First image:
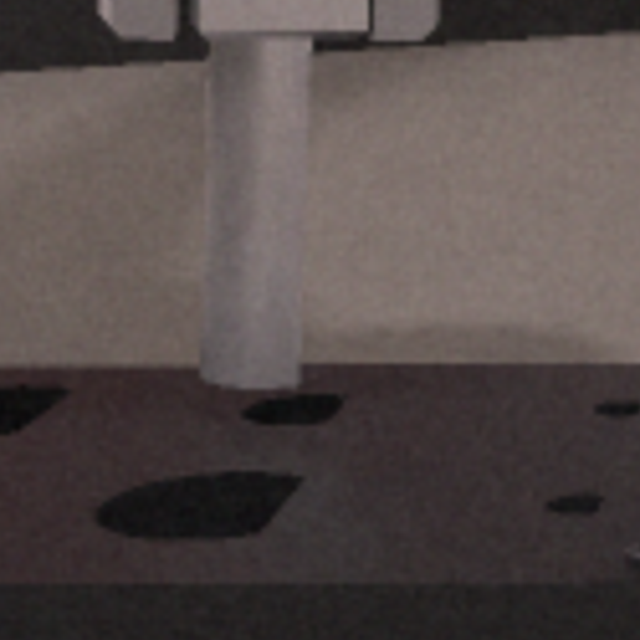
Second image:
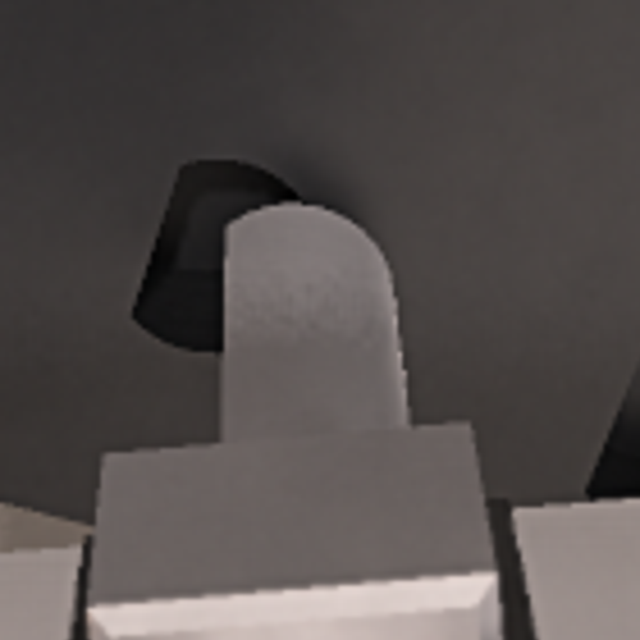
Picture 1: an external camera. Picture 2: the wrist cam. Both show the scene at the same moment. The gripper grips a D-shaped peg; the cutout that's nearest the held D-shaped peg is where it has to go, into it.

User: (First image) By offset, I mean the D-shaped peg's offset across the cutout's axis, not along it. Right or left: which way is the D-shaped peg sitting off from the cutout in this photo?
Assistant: left
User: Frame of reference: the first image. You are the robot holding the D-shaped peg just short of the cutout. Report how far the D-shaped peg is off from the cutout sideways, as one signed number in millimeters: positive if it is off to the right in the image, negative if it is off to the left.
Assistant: -4.7 mm
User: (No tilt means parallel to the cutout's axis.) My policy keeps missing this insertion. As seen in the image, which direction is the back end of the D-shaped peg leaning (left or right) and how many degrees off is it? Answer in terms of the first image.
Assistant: Right, 3.9 degrees
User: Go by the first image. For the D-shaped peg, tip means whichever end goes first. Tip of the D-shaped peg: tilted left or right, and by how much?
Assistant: Left by 3.9°
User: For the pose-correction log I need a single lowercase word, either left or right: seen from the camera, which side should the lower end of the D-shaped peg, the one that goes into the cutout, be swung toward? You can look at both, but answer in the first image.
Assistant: right
